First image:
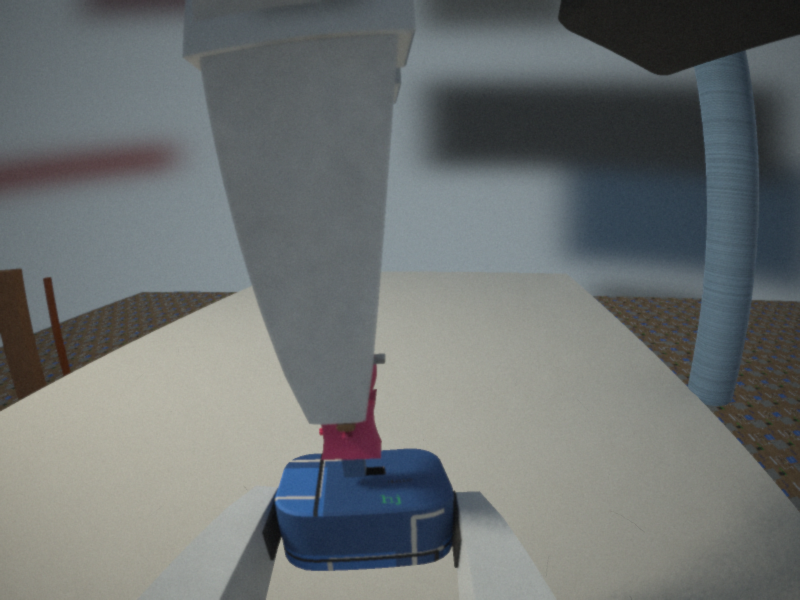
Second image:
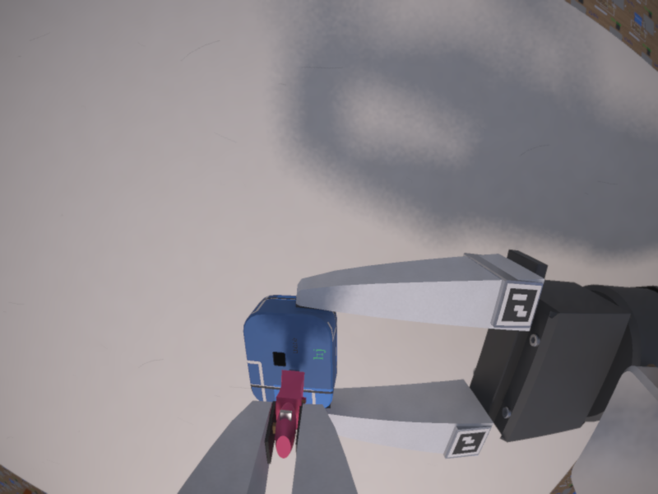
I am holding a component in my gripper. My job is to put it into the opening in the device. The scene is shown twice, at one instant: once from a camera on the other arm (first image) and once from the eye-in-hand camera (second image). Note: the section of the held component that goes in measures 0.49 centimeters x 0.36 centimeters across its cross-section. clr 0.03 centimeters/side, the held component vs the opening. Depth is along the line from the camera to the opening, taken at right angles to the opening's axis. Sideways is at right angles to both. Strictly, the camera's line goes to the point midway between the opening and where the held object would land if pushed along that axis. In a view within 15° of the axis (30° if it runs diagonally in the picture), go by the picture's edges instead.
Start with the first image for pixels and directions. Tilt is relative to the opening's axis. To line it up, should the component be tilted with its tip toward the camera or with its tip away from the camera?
Tilt it 7° with its tip toward the camera.

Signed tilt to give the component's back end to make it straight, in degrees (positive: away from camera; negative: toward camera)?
+7°

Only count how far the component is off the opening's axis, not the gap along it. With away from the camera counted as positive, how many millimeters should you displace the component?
5.5 mm

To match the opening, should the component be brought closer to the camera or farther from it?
Farther

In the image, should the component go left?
No

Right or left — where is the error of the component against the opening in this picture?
Left

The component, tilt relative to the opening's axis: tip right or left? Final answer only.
right
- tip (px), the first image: (355, 473)
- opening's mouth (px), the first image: (373, 471)
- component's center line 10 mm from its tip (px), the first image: (350, 436)
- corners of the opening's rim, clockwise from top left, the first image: (361, 467), (384, 466), (385, 474), (362, 475)
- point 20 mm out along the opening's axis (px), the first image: (368, 394)
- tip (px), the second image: (294, 375)
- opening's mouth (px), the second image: (279, 359)
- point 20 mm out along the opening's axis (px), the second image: (262, 394)
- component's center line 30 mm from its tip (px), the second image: (284, 440)
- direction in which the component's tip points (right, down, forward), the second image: [0.00, -0.30, 0.95]
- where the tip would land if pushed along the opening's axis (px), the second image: (295, 370)
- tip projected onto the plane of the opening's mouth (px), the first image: (356, 483)
